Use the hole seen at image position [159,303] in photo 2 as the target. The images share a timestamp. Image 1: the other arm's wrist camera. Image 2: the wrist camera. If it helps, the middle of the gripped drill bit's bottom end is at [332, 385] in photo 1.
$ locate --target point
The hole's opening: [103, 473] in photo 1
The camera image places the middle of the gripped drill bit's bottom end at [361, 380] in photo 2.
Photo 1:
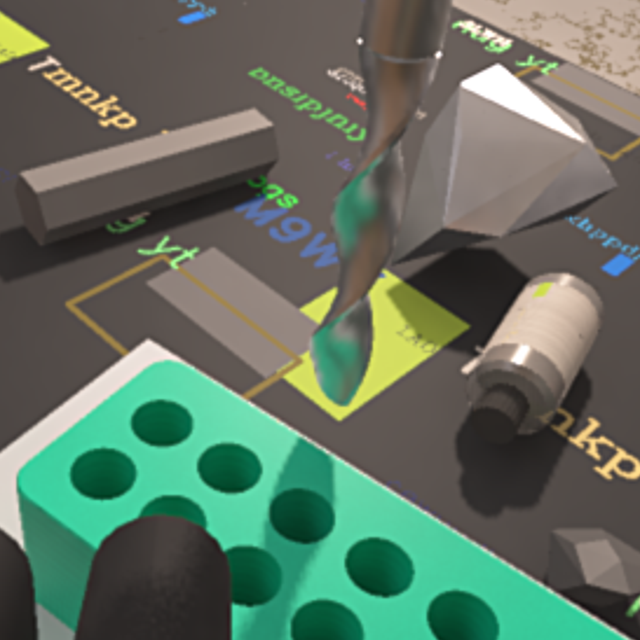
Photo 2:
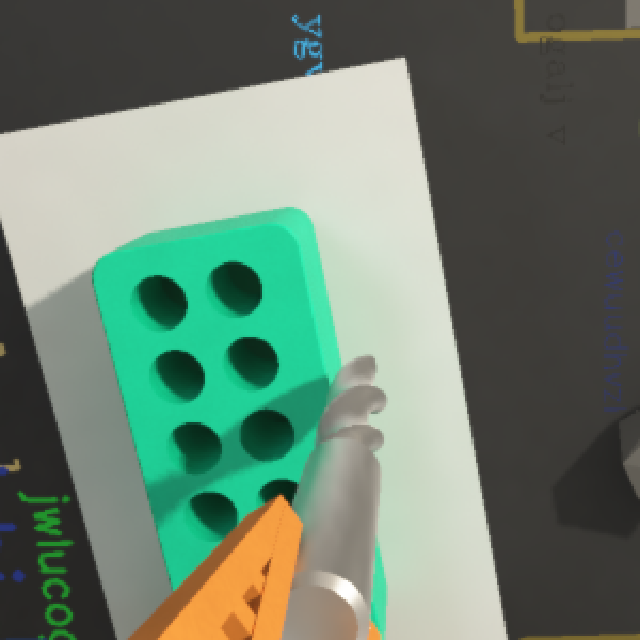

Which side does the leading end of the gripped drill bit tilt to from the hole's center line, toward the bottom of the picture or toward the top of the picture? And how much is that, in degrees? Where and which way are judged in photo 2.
2° down
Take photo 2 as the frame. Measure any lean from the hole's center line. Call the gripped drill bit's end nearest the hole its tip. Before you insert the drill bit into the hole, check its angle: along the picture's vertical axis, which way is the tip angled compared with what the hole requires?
Down
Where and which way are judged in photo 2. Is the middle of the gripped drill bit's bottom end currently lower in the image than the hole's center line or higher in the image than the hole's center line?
Lower
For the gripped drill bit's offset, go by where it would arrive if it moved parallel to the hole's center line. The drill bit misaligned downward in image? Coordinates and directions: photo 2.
Yes
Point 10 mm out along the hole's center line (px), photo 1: [102, 435]
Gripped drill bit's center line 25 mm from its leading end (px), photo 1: [354, 275]
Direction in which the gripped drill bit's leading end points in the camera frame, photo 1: [-0.06, 0.70, 0.71]
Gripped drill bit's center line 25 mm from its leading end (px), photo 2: [355, 410]
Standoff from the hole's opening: 0.0075 m
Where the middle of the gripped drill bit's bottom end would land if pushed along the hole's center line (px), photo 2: [362, 371]
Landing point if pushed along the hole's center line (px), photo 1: [326, 413]
